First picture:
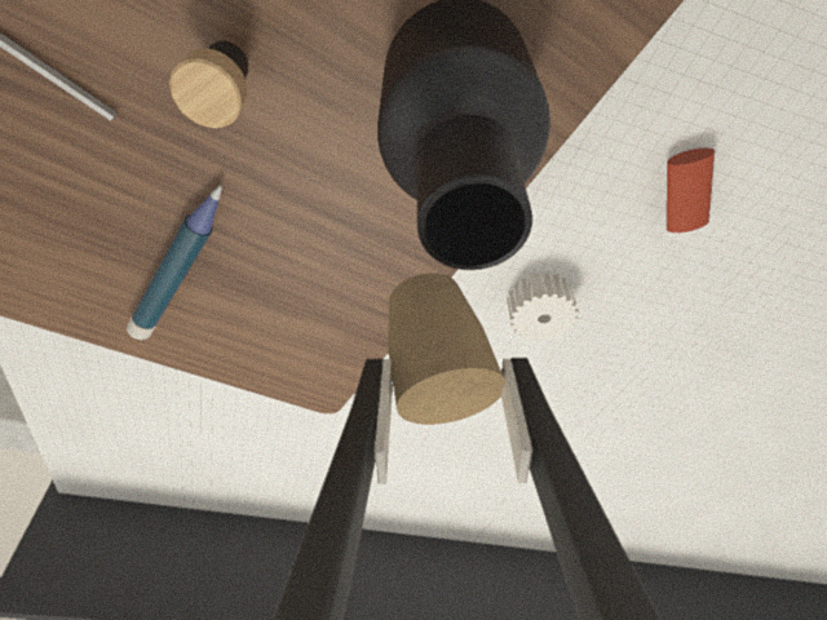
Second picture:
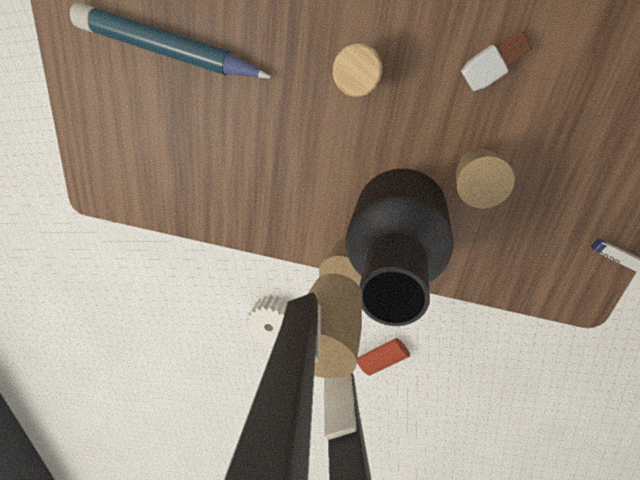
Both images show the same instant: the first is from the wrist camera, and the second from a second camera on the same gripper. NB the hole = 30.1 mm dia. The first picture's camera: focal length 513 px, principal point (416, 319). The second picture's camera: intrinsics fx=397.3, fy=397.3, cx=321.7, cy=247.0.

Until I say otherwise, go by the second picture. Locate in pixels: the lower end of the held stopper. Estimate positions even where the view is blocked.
(337, 291)
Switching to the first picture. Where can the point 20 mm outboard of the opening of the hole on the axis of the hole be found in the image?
(480, 271)
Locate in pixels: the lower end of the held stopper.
(424, 297)
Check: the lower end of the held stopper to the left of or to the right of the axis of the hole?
left
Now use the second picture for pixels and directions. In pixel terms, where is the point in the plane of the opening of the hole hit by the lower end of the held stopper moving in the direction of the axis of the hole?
(340, 282)
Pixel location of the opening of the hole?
(393, 298)
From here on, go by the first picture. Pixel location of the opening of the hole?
(474, 227)
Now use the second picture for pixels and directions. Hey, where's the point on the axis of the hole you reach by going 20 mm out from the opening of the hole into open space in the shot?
(390, 324)
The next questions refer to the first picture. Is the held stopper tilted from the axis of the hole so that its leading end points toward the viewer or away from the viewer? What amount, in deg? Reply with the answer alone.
9° toward
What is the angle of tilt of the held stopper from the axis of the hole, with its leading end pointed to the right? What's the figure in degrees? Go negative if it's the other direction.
-11
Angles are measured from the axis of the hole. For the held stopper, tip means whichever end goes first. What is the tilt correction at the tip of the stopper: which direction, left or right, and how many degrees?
Right, 11°
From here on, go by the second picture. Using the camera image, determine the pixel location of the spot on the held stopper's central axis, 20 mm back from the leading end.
(328, 324)
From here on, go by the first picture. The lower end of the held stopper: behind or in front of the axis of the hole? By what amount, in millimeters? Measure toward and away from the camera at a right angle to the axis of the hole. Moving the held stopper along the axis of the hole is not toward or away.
20.5 mm behind
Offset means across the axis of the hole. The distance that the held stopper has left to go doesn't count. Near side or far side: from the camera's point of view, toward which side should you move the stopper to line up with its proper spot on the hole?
Near side
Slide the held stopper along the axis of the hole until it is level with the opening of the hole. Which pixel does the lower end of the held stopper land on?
(423, 282)
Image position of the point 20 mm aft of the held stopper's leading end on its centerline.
(438, 348)
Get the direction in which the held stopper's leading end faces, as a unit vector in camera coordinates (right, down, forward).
[-0.20, -0.79, 0.58]
